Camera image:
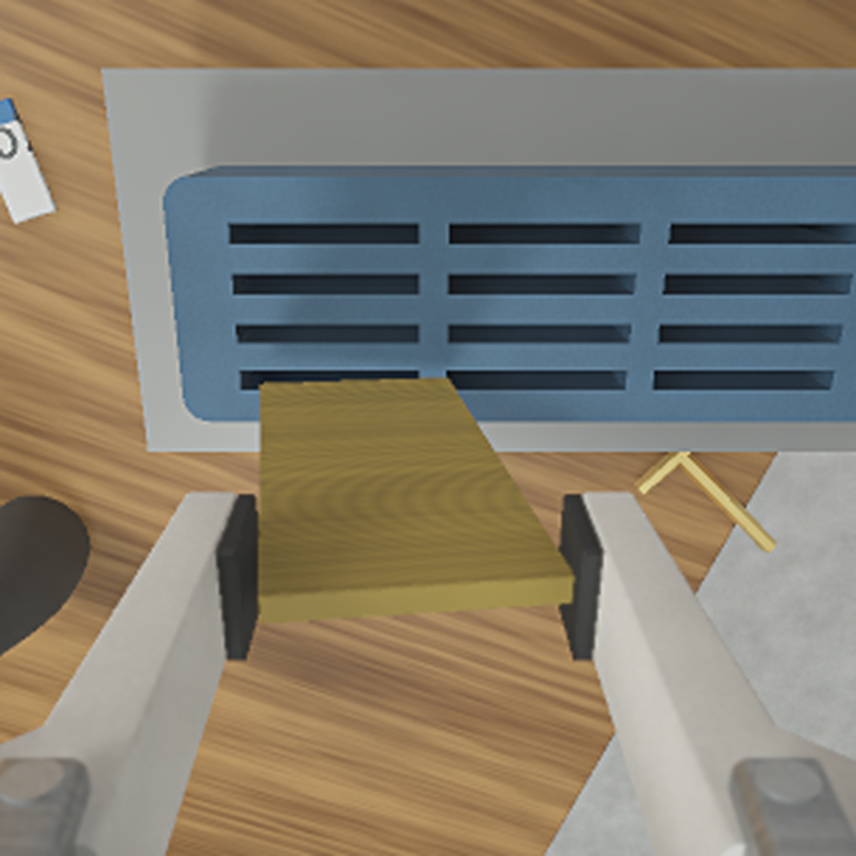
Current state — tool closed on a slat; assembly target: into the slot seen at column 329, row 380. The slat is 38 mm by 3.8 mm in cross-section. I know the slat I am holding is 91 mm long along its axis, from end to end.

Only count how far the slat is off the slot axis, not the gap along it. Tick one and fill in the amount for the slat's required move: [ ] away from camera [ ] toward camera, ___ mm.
Away from camera, 2.4 mm

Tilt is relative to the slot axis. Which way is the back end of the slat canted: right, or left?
It's canted right.

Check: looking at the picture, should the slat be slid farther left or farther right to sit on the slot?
Farther left
